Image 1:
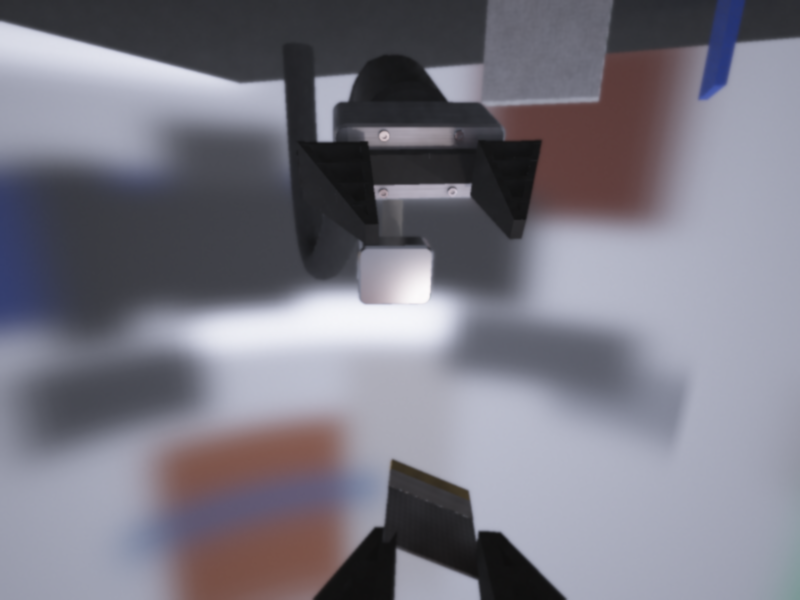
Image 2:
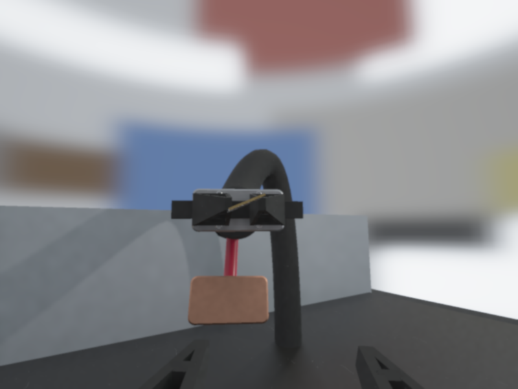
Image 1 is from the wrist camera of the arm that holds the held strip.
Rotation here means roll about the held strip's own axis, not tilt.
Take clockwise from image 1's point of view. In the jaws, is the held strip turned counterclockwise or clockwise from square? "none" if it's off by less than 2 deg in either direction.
Clockwise
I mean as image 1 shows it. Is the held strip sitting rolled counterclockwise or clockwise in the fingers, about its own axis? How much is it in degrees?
22.8 deg clockwise
